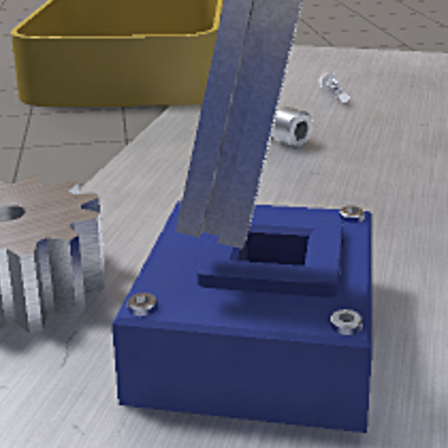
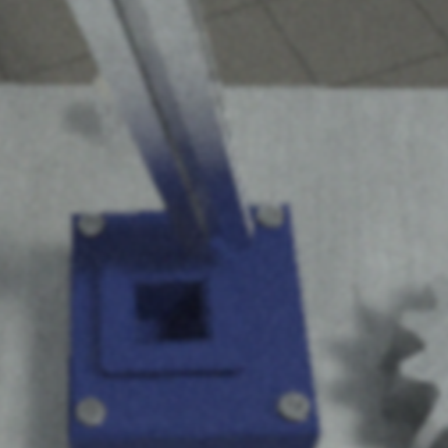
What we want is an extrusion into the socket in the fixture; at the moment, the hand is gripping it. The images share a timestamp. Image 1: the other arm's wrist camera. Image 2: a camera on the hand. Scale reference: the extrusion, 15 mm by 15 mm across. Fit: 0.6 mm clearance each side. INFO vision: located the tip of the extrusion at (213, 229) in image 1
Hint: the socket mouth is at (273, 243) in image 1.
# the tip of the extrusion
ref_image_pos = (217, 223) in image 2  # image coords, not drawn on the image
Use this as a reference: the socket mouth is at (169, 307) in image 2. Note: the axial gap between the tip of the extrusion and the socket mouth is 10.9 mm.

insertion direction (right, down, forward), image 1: [0.02, 0.93, 0.37]
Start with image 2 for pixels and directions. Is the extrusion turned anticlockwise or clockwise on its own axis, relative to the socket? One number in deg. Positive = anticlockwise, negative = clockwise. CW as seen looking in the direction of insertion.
2
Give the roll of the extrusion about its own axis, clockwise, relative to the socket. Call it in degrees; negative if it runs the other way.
-2
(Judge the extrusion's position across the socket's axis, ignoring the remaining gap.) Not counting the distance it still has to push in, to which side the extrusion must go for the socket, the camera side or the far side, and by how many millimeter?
To the camera side, 16.4 mm.
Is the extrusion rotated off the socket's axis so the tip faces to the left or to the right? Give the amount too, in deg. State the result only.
right, 11°
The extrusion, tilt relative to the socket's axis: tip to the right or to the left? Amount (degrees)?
right, 11°
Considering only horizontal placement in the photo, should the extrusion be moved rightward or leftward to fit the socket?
It should be moved leftward.
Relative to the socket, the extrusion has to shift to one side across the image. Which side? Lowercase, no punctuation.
left
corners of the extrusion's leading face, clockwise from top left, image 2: (182, 200), (246, 188), (254, 247), (188, 258)
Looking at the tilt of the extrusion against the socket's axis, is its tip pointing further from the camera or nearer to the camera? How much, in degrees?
further, 11°
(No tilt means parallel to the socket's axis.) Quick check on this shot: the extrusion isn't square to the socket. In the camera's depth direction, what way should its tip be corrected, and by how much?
Toward the camera, 11°
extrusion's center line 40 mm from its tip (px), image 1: (253, 54)
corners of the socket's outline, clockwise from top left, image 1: (245, 226), (309, 230), (304, 262), (235, 257)
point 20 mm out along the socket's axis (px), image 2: (168, 259)
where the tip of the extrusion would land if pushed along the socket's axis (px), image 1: (215, 272)
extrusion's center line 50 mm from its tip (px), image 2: (176, 107)
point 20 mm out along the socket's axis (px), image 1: (274, 168)
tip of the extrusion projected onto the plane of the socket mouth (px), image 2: (215, 250)
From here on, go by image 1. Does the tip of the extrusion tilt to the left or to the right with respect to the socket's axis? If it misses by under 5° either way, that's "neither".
left
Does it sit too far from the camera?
No.
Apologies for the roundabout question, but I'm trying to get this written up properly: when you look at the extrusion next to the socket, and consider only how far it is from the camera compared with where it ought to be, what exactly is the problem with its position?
It's too close to the camera
